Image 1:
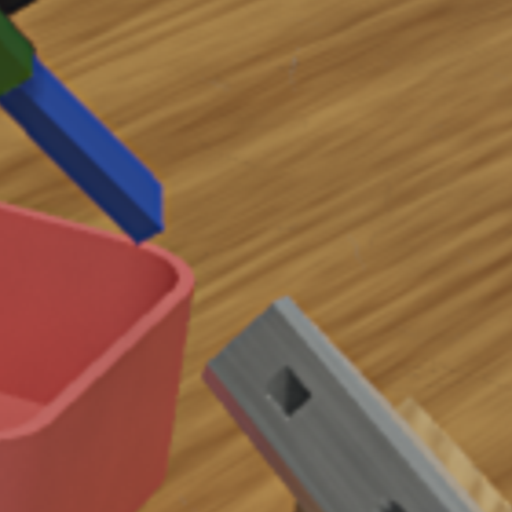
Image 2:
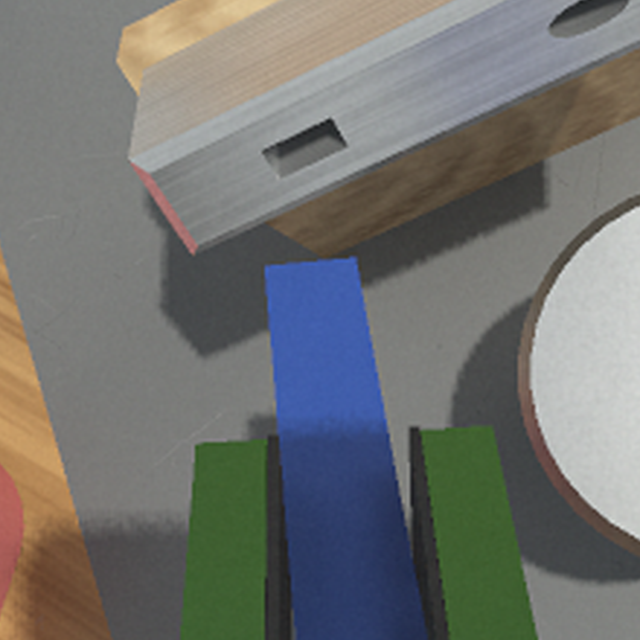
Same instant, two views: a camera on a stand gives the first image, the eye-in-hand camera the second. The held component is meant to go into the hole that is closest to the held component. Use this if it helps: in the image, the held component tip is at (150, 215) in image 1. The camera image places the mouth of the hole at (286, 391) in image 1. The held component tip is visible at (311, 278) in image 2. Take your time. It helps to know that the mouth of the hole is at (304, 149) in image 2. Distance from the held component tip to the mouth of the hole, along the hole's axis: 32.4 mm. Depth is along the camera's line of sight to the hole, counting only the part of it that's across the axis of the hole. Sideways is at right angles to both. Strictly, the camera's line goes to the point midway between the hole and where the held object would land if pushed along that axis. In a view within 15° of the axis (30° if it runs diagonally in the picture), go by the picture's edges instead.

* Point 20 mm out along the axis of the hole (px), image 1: (190, 291)
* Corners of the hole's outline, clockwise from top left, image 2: (260, 150), (331, 117), (348, 147), (278, 180)
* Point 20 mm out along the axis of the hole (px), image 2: (309, 238)
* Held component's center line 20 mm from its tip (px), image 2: (328, 408)
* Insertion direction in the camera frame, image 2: [-0.01, -0.55, 0.84]
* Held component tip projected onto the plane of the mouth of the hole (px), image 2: (302, 124)
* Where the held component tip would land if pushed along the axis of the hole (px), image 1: (307, 380)
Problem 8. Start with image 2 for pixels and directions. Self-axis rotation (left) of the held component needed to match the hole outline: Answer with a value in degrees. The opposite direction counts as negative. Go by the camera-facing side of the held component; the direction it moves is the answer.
24
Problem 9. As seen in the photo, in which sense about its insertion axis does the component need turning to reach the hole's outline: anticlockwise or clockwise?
anticlockwise
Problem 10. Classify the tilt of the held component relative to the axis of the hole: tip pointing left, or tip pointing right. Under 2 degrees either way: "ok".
Left
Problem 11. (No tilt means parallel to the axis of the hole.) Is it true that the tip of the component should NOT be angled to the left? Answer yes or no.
yes
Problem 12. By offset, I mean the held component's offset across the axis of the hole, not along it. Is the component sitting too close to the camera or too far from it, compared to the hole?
Too close
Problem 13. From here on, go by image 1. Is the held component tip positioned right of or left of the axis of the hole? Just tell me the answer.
Right
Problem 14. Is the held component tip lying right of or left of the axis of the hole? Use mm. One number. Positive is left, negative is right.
-2.9
